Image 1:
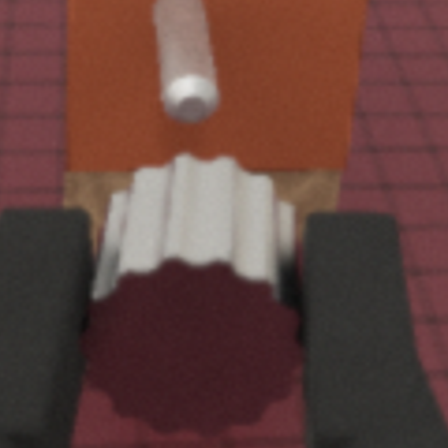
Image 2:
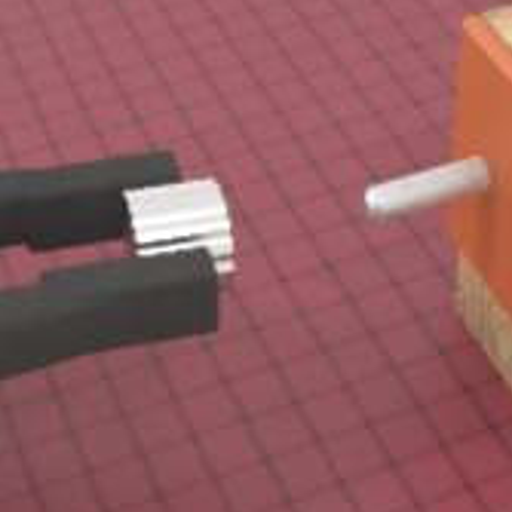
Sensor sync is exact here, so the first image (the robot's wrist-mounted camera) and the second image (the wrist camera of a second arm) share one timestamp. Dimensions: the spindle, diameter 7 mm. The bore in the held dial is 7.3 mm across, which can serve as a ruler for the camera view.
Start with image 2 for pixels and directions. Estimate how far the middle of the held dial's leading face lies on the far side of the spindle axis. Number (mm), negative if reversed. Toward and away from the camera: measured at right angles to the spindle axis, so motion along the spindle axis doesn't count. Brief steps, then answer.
Image 2: leading end at (220, 234), spindle at (366, 207)
Image 1: leading end at (200, 241), spindle at (192, 107)
Let g be the gap along the axis, d the offset away from image 2's camera, and s the offset downward in image 2
s ≈ -3.0 mm
In image 2 it looks 27.5 mm out along the axis: 0.94 g + 0.33 d = 27.5
In image 1 it looks -1.0 mm across the axis (right is positive): -0.81 d + 0.58 s = -1.0
Solving: g = 29.6 mm, d = -0.9 mm
=> -0.9
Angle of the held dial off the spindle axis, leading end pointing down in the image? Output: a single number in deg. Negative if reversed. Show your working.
Leading end at (220, 234)
10 mm back along its center line: (168, 242)
If it were straight, that would be at (170, 249)
The difference has a component of 7.1 px up in the image
At about 5.4 px/mm, that's 7.1 / 5.4 = 1.3 mm
Its rear end leans asin(1.3 / 10) = 7° that way, so its leading end points down in the image
=> 7
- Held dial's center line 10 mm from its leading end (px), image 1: (195, 302)
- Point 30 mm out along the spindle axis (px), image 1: (213, 265)
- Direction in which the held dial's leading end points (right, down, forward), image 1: [0.00, -0.39, 0.92]
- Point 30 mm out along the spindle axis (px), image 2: (221, 251)
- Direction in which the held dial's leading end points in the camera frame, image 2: [0.96, -0.16, 0.22]
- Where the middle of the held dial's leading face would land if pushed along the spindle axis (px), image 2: (363, 191)
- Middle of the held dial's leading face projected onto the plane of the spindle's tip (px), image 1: (181, 88)
